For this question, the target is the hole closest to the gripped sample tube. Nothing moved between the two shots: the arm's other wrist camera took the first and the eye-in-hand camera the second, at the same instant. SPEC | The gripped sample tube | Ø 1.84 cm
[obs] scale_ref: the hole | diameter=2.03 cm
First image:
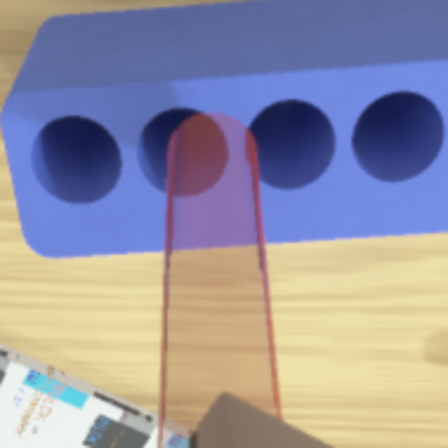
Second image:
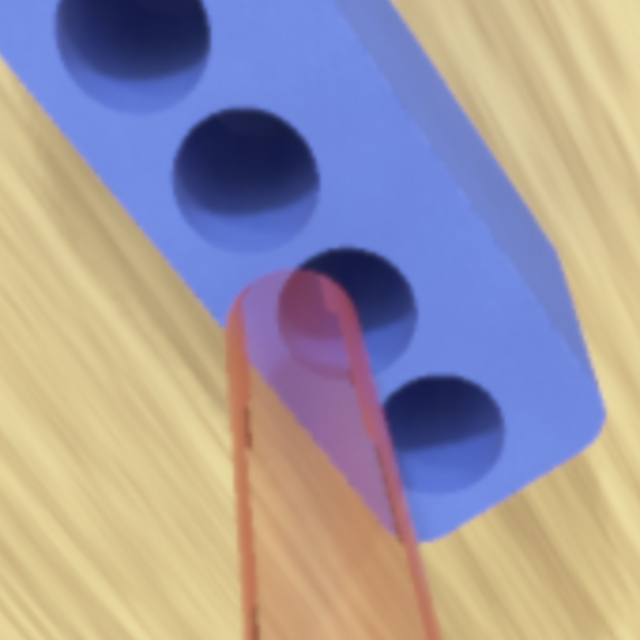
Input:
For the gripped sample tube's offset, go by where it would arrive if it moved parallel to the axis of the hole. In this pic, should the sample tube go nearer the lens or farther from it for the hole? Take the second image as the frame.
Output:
Farther
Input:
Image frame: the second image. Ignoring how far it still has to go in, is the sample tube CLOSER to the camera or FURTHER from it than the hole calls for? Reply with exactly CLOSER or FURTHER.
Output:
CLOSER
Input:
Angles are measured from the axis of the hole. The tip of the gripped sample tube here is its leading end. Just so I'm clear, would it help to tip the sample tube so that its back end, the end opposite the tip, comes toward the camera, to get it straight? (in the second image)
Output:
No
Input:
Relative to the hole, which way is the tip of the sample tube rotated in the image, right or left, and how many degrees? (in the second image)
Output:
Left, 4 degrees
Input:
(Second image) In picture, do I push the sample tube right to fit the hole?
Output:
Yes
